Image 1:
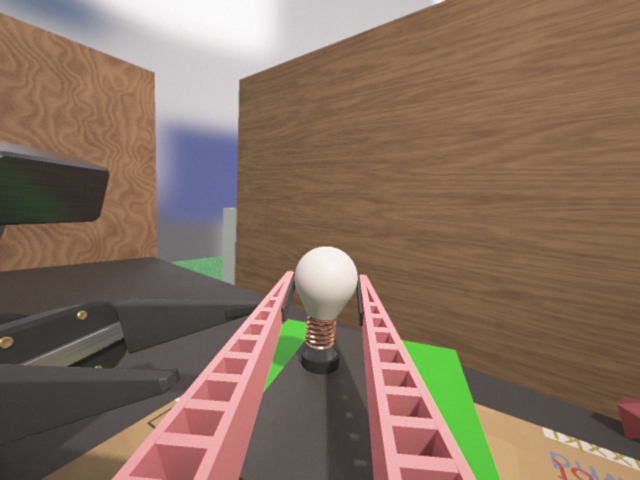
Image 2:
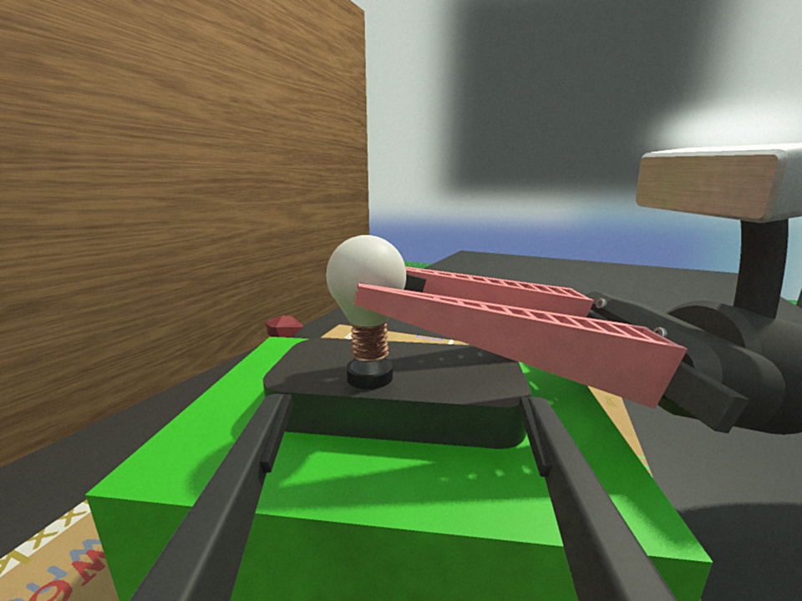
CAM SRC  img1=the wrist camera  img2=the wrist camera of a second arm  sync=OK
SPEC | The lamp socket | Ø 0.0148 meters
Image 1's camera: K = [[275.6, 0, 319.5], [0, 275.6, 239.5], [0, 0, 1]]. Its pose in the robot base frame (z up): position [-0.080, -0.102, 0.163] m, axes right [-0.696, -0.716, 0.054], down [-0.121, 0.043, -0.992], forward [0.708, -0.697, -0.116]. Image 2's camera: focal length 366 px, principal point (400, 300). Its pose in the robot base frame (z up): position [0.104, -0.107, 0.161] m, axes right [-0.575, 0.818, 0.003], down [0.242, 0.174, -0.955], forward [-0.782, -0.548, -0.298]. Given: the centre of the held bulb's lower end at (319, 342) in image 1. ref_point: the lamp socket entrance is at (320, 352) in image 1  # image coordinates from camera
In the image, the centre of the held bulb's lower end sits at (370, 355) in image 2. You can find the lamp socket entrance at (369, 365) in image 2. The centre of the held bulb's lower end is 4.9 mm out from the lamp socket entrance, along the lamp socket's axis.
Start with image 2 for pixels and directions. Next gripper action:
Tilt the held bulb's back end 2 degrees to the near side, pivoting on its leading end. Shift the held bulb 1.0 mm to the far side. Then slide it straight in.
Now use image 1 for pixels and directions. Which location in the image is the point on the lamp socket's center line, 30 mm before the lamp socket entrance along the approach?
(324, 290)
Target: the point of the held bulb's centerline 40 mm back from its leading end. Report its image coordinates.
(327, 258)
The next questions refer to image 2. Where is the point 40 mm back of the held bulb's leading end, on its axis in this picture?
(365, 250)
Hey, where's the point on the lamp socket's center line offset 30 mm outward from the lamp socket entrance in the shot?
(367, 291)
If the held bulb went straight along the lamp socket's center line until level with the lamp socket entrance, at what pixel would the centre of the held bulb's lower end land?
(370, 366)
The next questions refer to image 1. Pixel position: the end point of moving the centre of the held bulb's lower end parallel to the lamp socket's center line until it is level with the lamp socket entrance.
(318, 352)
